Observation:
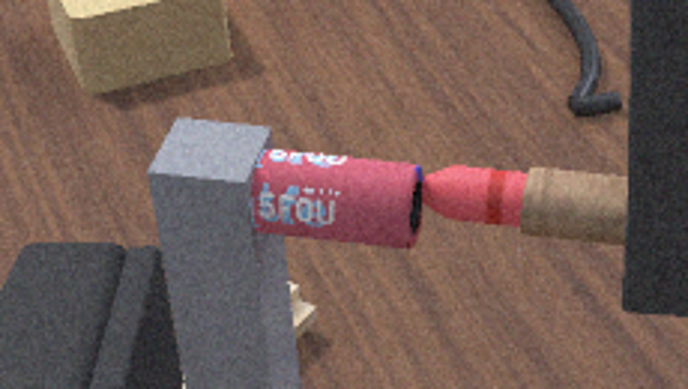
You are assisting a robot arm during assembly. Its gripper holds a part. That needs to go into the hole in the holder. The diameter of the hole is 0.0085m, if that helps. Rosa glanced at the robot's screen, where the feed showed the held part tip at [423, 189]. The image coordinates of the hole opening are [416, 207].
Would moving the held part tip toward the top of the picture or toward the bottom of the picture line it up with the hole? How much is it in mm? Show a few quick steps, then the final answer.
Leading end at [423, 189], hole at [416, 207]
Gap along the axis ≈ 0.2 mm
Pushed straight in, it lands at [422, 189]
Its miss has a component of 18.4 px toward the top of the picture
Scale that way ≈ 6.61 px/mm
Offset = 18.4 / 6.61 = 2.8 mm
Final answer: 2.8 mm down
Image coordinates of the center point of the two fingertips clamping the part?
[677, 231]
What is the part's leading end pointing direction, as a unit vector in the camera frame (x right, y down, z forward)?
[-0.99, -0.11, 0.11]
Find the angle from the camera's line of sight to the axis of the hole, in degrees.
79
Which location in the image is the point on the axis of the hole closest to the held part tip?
[417, 207]
